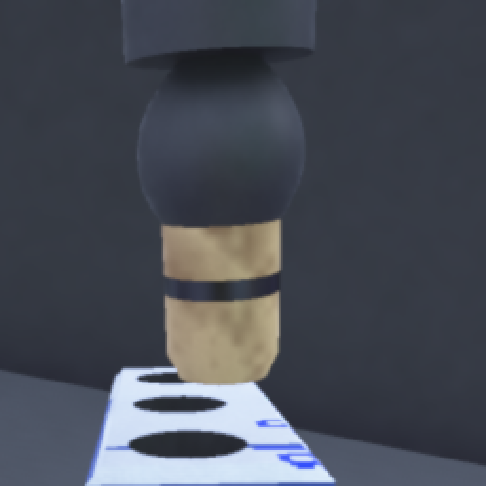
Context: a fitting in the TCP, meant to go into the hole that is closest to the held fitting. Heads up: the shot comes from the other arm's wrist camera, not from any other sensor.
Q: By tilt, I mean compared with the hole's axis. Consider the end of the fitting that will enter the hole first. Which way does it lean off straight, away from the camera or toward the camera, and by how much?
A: Away from the camera, 7°
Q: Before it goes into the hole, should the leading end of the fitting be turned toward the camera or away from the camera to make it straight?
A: toward
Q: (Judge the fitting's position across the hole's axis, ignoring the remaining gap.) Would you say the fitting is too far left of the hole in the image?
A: No
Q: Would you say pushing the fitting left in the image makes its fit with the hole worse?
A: No
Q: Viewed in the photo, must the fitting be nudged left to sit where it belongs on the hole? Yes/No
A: Yes
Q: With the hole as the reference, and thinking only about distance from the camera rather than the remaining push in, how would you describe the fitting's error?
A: Further from the camera than the target
